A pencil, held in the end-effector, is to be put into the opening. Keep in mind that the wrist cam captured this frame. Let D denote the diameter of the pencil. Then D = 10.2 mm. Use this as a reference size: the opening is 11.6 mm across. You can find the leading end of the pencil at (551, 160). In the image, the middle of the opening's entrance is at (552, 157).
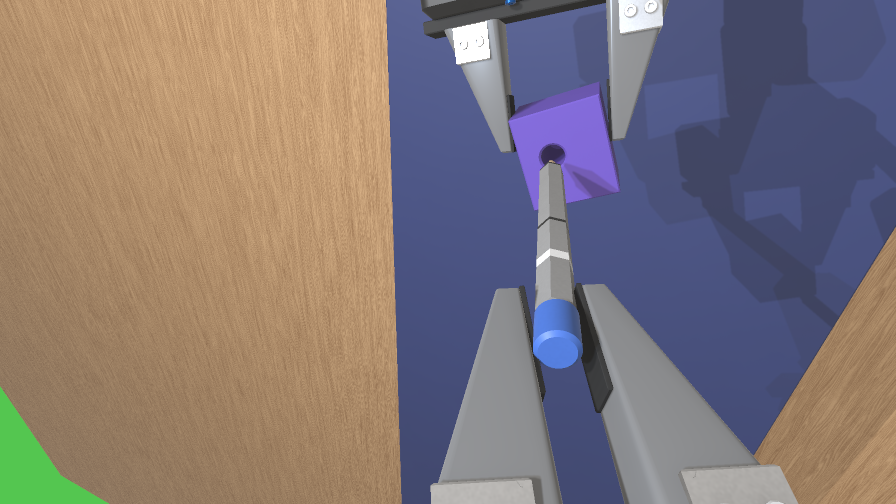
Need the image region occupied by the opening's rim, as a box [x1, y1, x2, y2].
[540, 145, 565, 168]

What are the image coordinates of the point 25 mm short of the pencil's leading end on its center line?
(551, 178)

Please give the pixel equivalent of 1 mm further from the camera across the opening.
2.0

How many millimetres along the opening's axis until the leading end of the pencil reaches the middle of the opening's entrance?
11.8 mm

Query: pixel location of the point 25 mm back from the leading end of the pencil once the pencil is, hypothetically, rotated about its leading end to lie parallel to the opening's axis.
(545, 178)

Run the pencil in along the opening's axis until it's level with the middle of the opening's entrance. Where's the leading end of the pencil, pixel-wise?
(553, 153)

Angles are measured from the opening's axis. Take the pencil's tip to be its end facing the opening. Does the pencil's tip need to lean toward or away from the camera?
It needs to lean toward the camera.

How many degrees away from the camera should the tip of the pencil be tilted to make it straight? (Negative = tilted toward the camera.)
-2°

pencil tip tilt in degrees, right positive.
-5

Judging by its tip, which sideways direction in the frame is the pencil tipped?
Left

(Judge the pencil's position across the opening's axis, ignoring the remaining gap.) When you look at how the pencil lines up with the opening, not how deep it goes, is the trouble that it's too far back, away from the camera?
No

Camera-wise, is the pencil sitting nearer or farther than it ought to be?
nearer
